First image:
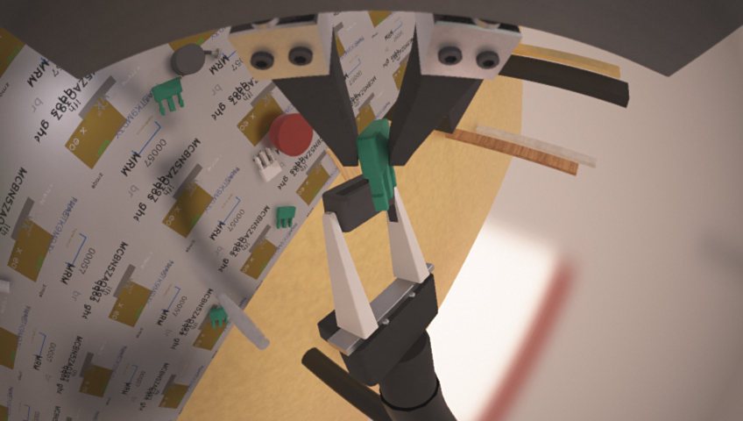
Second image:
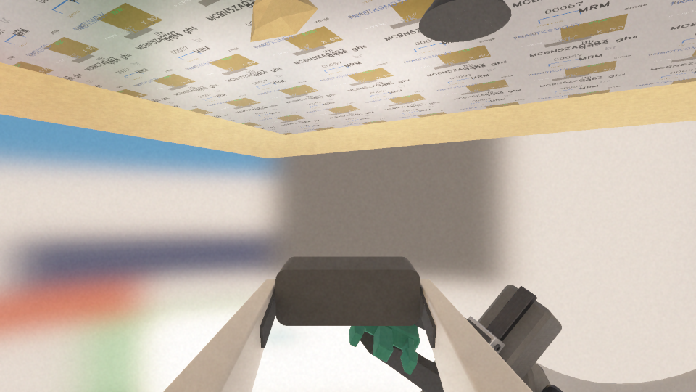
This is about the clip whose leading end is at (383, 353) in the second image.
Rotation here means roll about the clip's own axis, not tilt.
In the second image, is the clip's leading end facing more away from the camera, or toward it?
Toward
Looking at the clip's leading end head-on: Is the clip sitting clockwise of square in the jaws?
No
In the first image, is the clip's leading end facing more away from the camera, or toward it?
Away
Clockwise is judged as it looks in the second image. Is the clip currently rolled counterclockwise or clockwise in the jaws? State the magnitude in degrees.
Counterclockwise, 13°
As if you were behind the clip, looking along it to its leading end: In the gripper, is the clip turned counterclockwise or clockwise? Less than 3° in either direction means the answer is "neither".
Clockwise
